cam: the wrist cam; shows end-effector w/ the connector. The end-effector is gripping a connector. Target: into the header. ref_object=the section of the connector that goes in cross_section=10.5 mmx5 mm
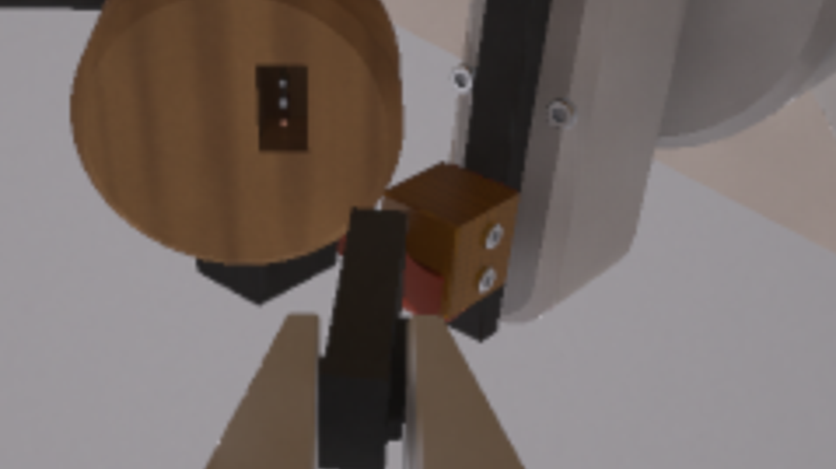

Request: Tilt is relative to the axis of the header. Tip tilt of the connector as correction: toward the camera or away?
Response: As correction, the tip should be tilted 8° away from the camera.
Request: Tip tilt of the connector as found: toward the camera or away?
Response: As found, the tip is tilted 8° toward the camera.
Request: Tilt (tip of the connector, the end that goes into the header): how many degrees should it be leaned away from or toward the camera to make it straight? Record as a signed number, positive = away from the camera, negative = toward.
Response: 8°
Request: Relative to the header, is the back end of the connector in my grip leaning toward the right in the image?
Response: No
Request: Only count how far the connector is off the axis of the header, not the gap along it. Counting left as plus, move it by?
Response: 10.3 mm
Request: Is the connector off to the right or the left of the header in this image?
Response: The right
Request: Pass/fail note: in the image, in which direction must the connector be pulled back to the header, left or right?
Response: Left
